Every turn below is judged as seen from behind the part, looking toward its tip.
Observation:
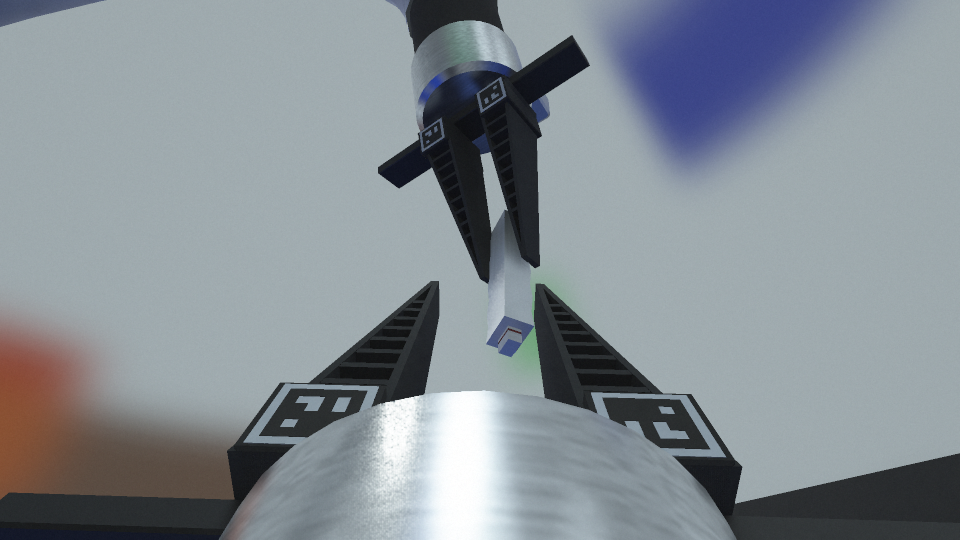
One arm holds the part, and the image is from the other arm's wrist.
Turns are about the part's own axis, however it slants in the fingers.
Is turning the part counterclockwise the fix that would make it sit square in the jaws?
Yes
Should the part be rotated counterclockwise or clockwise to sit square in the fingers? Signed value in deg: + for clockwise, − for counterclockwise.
-31
